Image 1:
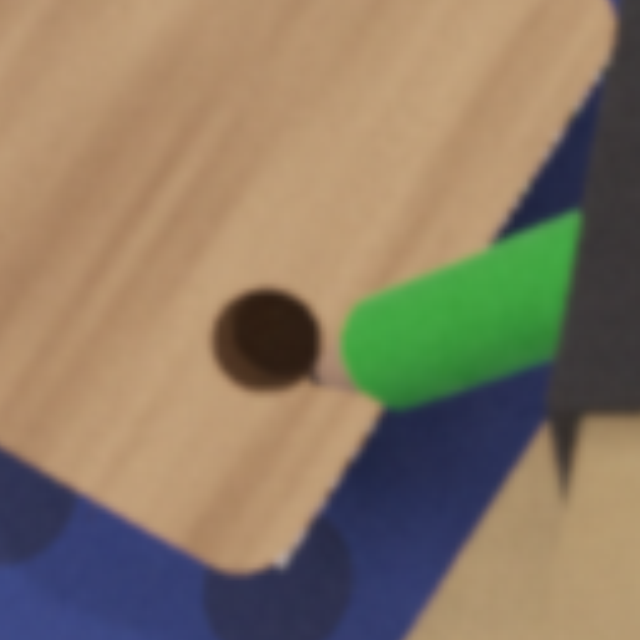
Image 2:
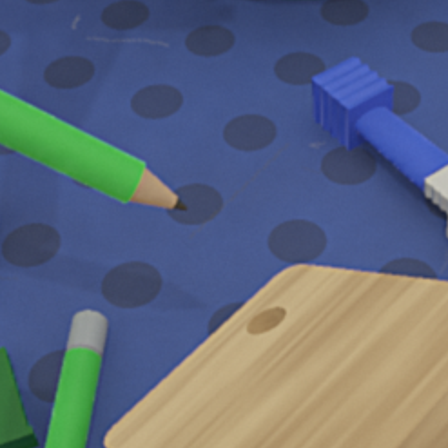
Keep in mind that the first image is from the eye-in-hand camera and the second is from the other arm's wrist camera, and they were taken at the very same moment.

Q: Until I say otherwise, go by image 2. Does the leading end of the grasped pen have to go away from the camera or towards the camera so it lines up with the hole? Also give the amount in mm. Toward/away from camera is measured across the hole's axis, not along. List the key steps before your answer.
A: Leading end at [186, 208], hole at [266, 320]
Gap along the axis ≈ 25.4 mm
Pushed straight in, it lands at [249, 320]
Its miss has a component of 8.5 px away from the camera
Scale that way ≈ 2.44 px/mm
Offset = 8.5 / 2.44 = 3.5 mm
Final answer: 3.5 mm towards
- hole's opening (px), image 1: [267, 341]
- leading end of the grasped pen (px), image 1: [313, 379]
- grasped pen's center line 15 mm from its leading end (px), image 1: [433, 335]
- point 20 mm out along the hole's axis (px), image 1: [254, 350]
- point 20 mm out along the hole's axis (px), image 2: [217, 233]
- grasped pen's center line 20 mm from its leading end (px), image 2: [82, 157]
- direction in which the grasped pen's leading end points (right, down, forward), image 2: [0.84, 0.38, 0.39]
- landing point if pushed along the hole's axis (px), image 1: [322, 363]
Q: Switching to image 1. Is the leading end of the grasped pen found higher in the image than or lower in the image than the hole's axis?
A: lower
